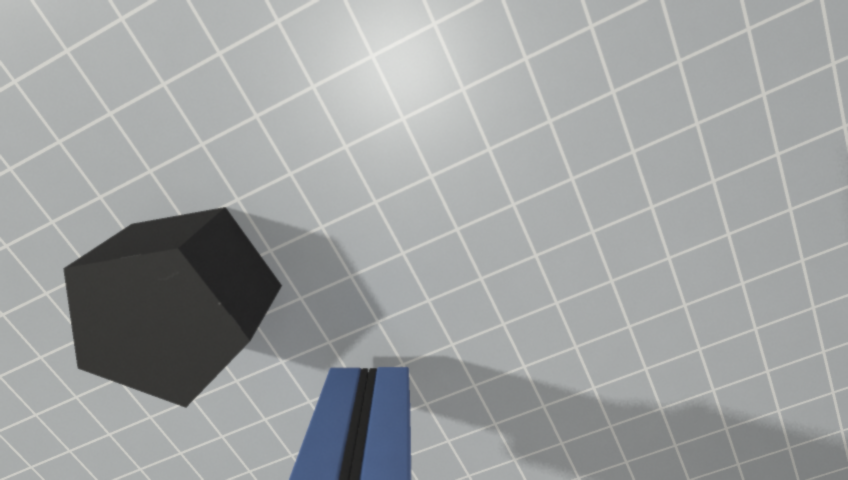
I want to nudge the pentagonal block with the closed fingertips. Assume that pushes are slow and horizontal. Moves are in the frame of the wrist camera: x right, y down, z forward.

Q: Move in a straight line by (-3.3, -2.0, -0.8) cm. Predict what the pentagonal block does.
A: It slides along with almost no turn.

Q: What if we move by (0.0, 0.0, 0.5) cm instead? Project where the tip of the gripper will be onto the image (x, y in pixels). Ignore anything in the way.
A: (372, 384)
